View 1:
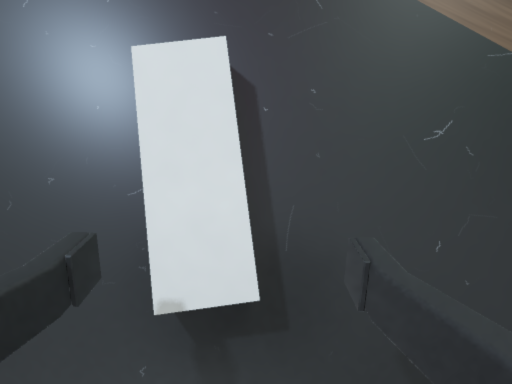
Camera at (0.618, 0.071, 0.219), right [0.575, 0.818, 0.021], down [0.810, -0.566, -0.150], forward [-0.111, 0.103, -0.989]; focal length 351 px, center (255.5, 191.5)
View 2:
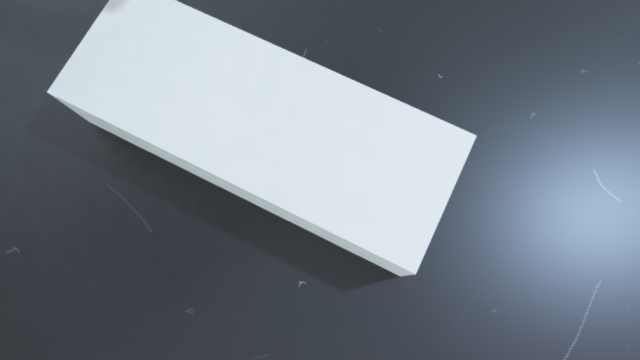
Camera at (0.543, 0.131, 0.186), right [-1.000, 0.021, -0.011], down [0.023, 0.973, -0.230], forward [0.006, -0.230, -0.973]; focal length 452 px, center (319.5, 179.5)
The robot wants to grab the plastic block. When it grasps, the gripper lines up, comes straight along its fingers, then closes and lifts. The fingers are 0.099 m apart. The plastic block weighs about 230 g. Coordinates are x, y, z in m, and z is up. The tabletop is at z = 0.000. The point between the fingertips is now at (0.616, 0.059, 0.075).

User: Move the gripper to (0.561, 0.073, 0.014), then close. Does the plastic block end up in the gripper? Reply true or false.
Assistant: true
